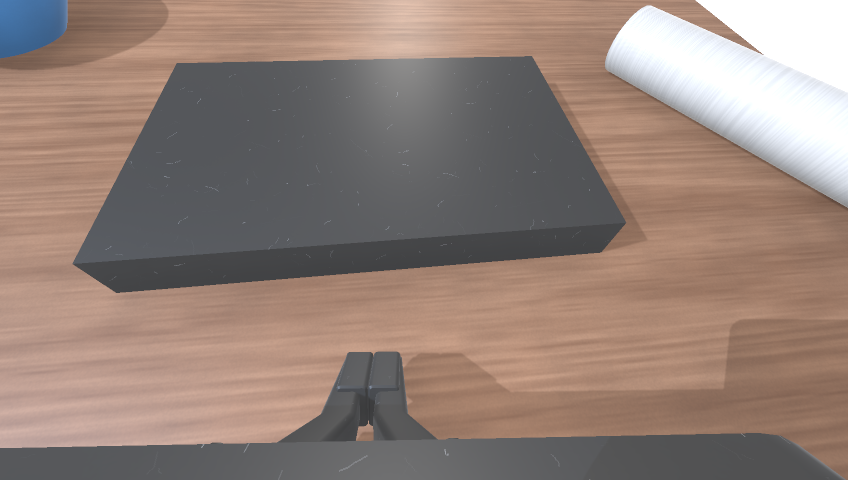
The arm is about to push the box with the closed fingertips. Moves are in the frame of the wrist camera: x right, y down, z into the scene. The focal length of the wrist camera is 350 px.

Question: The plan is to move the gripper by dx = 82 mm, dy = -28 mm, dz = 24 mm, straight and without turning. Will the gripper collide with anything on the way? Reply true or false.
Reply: false

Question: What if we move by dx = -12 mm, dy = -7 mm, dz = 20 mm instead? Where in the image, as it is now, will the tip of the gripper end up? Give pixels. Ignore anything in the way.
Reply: (348, 330)

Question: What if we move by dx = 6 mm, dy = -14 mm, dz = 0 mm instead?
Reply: (394, 325)
